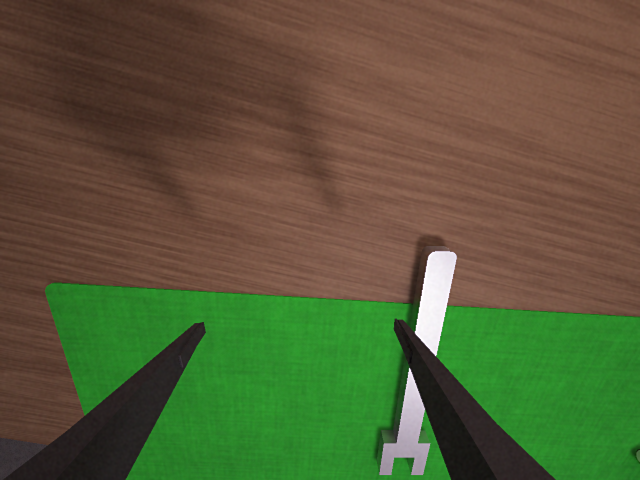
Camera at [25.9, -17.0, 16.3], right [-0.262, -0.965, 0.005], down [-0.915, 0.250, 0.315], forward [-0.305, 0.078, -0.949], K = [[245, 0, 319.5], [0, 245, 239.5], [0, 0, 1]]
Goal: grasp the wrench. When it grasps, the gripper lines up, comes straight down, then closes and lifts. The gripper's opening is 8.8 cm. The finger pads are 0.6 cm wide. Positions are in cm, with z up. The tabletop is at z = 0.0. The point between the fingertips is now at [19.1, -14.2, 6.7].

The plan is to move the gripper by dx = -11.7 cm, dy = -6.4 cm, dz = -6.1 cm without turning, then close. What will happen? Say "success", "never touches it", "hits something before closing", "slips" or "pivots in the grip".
success
